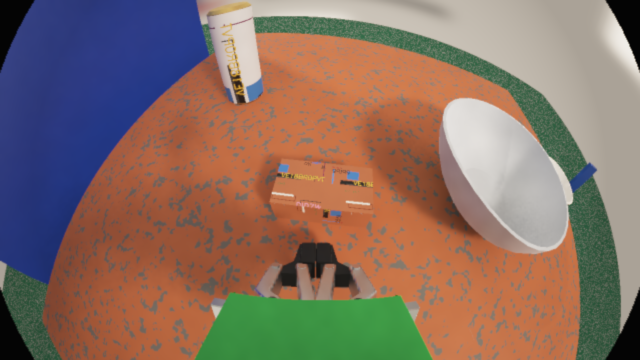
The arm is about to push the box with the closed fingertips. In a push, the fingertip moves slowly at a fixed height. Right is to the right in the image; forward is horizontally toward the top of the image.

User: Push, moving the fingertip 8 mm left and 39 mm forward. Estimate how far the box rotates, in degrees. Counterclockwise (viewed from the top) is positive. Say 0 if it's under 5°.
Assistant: -12

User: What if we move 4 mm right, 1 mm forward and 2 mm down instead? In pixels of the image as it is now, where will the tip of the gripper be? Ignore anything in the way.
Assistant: (320, 249)
